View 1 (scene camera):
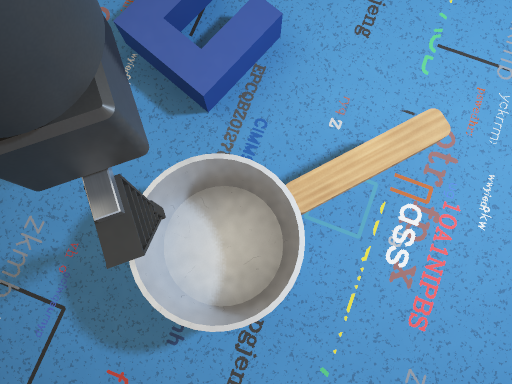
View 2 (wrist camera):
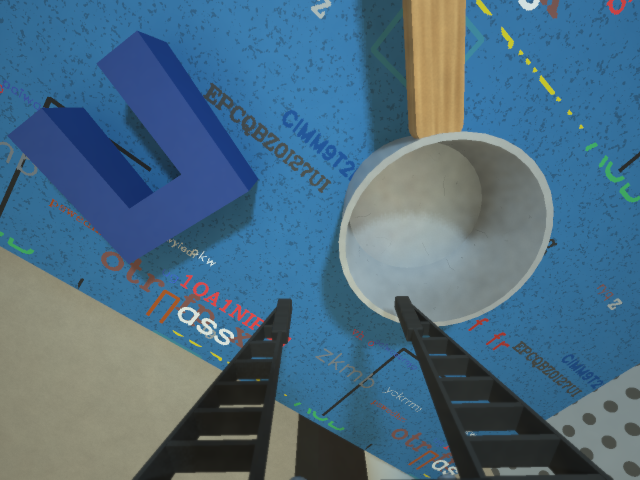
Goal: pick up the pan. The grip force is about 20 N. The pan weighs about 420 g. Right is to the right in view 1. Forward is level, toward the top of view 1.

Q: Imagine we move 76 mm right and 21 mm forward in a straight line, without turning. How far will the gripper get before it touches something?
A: All the way
